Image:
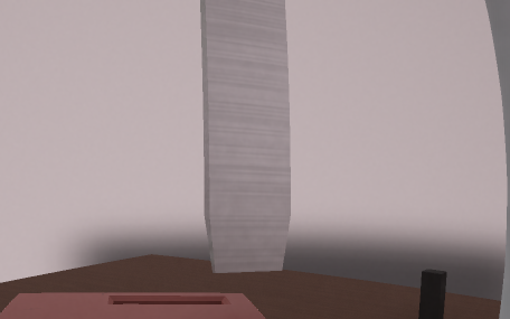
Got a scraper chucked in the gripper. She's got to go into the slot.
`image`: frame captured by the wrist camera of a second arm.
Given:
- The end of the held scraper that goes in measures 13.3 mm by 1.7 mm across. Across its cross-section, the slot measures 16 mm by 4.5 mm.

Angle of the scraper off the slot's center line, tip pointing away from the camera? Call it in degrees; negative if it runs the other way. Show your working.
Tip at (248, 271)
30 mm back along its center line: (246, 65)
If it were straight, that would be at (251, 63)
The difference has a component of 2.2 px away from the camera
At about 1.34 px/mm, that's 2.2 / 1.34 = 1.6 mm
Its back end leans asin(1.6 / 30) = 3° that way, so its tip points towards the camera
Final answer: -3
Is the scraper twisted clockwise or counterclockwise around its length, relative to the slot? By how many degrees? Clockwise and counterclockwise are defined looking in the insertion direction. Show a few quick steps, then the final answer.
Across its tip, its midline runs from (213, 273) to (280, 270)
Matched to the slot, that would run from (210, 271) to (285, 271)
So it's rolled about 18° counterclockwise
Final answer: 18° counterclockwise
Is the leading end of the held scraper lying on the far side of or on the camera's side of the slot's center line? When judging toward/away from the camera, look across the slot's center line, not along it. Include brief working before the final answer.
Tip at (248, 271), slot at (168, 299)
Gap along the axis ≈ 4.2 mm
Pushed straight in, it lands at (247, 300)
Its miss has a component of 2.4 px away from the camera
Scale that way ≈ 1.44 px/mm
Offset = 2.4 / 1.44 = 1.7 mm
Final answer: Far side
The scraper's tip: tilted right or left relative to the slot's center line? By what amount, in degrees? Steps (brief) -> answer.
Tip at (248, 271)
30 mm back along its center line: (246, 65)
If it were straight, that would be at (251, 63)
The difference has a component of 4.6 px left
At about 7.02 px/mm, that's 4.6 / 7.02 = 0.7 mm
Its back end leans asin(0.7 / 30) = 1° that way, so its tip points right
Final answer: 1° right
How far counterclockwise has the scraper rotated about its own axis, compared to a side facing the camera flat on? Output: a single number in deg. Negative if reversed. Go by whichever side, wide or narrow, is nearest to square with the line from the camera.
+30
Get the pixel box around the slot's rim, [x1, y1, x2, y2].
[112, 296, 226, 303]
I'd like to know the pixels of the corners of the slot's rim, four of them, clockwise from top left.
(113, 296), (221, 296), (226, 303), (112, 303)
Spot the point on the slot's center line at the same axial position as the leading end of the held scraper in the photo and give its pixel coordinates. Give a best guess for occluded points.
(169, 271)
